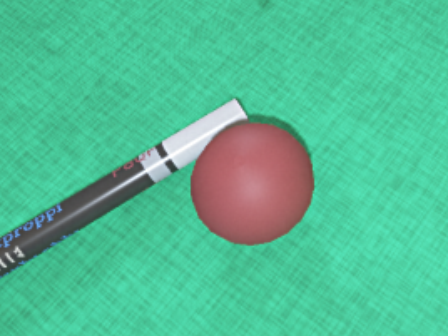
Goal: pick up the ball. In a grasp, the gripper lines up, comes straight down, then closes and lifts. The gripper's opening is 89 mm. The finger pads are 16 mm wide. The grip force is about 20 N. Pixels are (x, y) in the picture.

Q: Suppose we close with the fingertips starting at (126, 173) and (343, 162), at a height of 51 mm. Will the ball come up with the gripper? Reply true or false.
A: false
